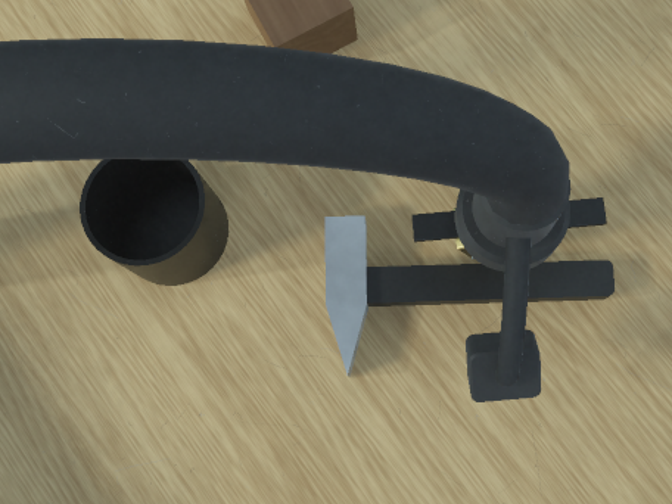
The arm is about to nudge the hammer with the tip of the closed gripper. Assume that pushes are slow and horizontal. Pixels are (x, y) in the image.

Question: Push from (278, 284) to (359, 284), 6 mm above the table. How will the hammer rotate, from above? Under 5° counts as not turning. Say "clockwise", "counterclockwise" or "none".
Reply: none
